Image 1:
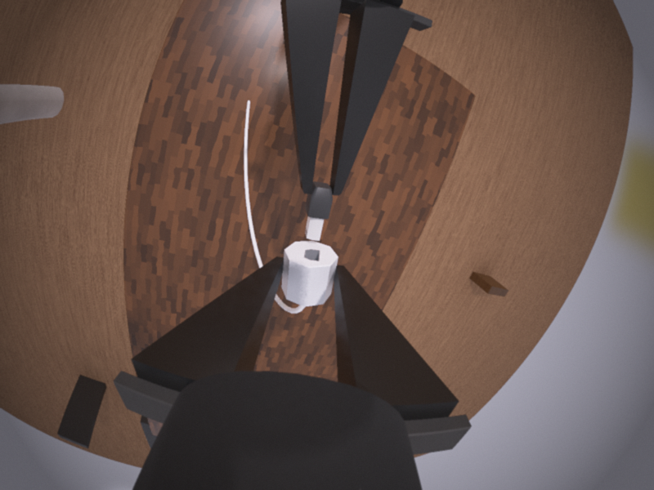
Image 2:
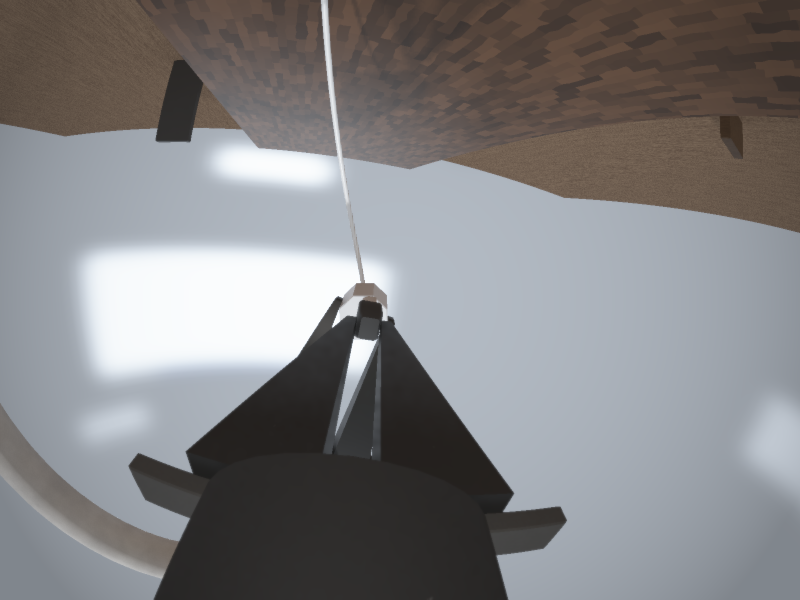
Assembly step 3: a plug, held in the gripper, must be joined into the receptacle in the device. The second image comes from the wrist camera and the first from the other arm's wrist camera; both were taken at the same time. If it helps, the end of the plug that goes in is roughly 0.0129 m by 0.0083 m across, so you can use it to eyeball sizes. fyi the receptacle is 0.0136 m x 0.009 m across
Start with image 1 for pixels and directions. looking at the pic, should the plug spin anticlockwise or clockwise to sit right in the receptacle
clockwise
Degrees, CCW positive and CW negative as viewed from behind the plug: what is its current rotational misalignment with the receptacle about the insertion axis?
11°
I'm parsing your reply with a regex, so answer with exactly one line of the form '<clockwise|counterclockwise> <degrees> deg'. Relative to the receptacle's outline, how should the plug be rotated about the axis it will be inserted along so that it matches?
clockwise 11 deg
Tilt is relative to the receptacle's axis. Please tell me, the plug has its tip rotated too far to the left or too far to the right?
Too far to the left.
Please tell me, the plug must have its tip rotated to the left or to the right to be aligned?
To the right.
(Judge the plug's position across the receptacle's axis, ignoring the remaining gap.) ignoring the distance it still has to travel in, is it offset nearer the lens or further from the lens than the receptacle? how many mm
further from the lens, 14.8 mm
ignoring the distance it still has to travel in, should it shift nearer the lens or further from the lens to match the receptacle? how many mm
nearer the lens, 14.8 mm
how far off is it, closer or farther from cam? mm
farther, 14.8 mm
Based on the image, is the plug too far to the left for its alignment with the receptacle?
Yes
